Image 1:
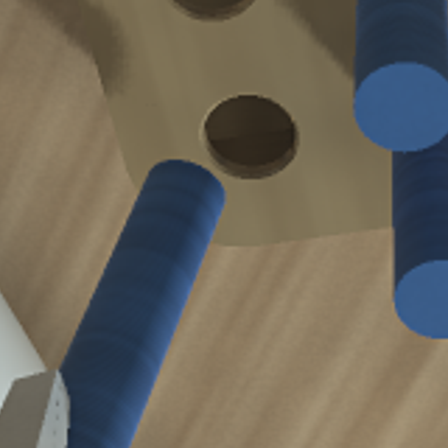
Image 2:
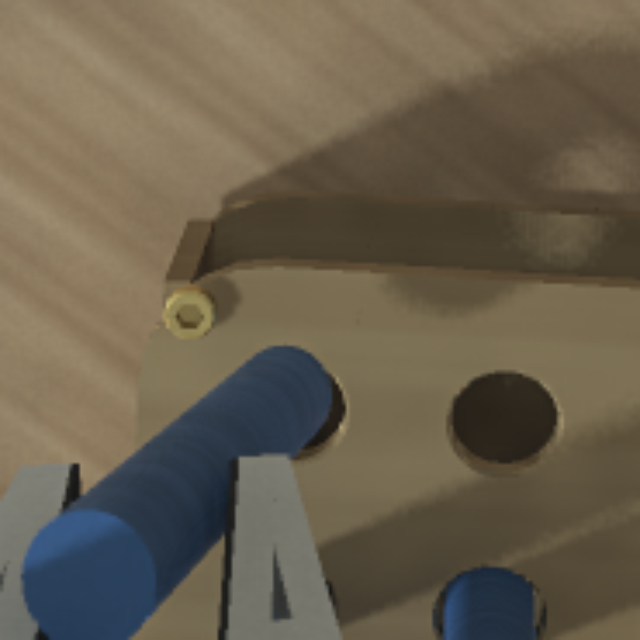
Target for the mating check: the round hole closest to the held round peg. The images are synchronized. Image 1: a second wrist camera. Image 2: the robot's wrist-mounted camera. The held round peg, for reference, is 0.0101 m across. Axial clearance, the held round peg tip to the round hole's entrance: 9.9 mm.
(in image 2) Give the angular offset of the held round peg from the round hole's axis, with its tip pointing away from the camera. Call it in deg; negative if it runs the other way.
12
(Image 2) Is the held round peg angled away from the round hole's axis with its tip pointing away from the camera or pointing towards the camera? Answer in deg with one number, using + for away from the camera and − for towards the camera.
12
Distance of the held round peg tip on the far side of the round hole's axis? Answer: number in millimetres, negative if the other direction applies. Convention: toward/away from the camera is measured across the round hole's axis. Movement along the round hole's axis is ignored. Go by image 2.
-7
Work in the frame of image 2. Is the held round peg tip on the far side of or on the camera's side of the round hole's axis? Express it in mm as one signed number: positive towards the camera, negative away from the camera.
7
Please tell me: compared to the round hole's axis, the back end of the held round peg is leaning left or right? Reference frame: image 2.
Left
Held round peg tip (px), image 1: (186,189)
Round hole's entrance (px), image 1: (249,137)
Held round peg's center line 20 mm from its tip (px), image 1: (131,317)
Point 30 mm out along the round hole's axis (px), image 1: (227,284)
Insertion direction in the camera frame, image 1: [0.01, -0.41, 0.91]
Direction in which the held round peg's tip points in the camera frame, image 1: [0.21, -0.57, 0.79]
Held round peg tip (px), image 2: (284,394)
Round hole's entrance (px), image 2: (290,411)
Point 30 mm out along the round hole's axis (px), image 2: (258,568)
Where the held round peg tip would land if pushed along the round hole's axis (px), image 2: (293,351)
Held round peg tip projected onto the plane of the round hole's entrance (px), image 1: (195,145)
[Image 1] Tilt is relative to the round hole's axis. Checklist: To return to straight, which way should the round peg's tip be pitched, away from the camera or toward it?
The tip should be pitched 14° away from the camera.
